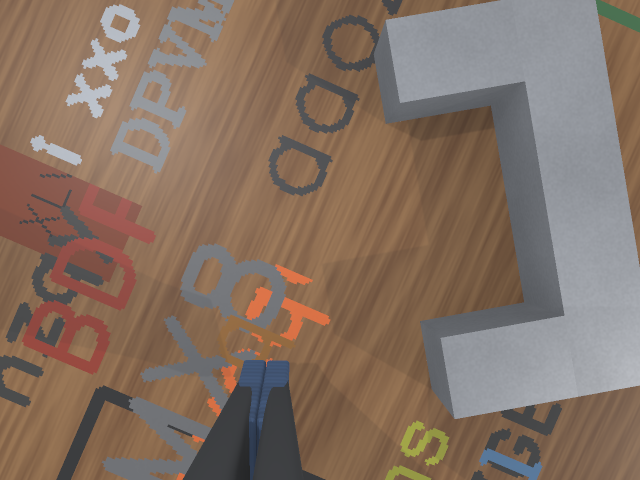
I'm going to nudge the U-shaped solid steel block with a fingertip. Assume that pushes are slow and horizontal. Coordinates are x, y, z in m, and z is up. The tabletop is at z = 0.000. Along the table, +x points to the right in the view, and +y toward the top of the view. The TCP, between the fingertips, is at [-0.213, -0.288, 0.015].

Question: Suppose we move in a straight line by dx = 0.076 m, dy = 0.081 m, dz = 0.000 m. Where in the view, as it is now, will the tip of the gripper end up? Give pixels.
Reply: [580, 55]

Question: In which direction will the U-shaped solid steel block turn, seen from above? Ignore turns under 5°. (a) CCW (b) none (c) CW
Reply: c

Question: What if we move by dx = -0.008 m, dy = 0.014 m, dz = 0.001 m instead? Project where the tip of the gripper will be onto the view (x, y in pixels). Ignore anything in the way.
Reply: [233, 335]

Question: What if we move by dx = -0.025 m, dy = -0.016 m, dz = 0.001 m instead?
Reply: [161, 462]
